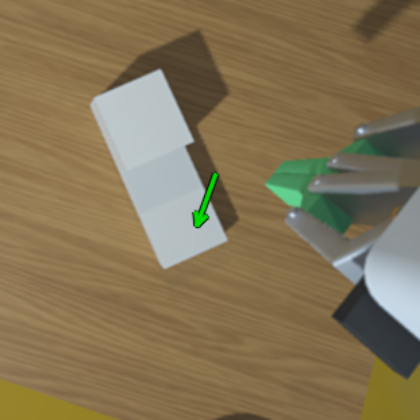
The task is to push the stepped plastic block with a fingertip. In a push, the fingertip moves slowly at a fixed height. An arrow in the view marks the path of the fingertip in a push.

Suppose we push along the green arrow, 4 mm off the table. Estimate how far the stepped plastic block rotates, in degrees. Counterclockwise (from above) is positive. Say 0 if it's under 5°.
-16
